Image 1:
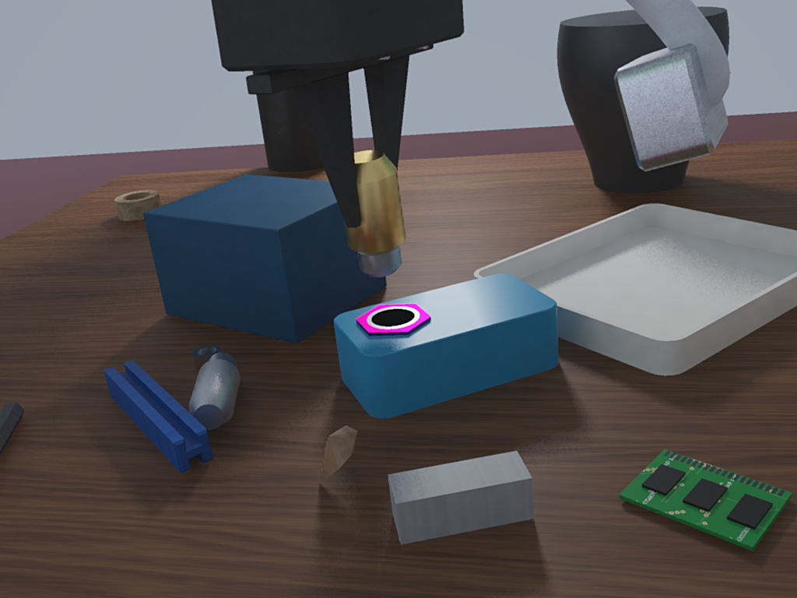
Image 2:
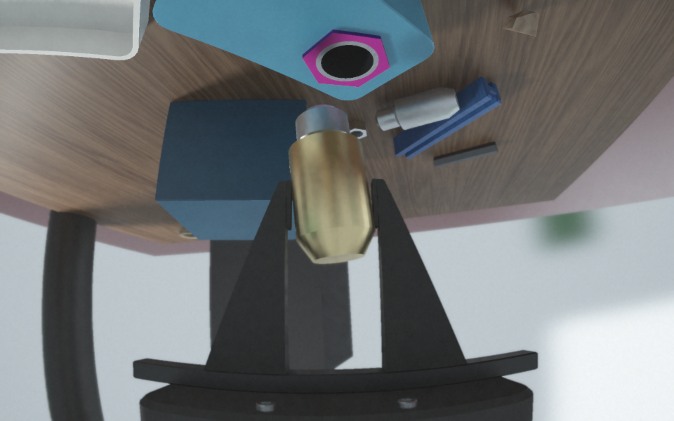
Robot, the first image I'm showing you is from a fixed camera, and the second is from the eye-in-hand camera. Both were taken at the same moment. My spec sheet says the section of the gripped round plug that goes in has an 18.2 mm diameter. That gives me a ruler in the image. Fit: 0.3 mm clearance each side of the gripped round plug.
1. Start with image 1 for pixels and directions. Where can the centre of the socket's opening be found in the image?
(393, 317)

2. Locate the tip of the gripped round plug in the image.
(381, 270)

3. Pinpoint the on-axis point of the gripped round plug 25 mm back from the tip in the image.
(373, 216)

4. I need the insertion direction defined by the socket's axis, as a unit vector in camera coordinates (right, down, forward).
[0.10, 0.92, 0.39]

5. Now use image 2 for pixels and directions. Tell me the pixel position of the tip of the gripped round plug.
(320, 114)

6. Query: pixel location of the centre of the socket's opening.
(347, 62)

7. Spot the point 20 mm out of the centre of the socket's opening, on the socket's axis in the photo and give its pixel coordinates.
(351, 108)

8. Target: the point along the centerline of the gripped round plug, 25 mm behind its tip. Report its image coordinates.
(328, 180)

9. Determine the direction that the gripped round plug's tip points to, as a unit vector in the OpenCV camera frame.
[-0.12, -0.95, 0.28]

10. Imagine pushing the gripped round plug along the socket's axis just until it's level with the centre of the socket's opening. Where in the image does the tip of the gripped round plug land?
(319, 77)

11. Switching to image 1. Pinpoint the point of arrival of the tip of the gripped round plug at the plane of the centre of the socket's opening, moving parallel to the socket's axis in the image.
(385, 306)

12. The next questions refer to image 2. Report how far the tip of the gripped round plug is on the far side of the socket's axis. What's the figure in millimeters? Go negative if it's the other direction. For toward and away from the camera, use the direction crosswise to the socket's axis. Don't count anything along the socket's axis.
8.1

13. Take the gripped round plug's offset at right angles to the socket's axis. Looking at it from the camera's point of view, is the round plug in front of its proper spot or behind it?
behind

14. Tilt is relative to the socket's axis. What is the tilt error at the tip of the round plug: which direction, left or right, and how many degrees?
Left, 4.2°

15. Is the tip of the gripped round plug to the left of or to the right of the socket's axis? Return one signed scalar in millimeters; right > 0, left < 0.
-10.4

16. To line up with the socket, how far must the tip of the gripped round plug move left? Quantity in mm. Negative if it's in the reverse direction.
-10.4

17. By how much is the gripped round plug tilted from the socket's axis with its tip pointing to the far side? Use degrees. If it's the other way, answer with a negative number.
-0.2
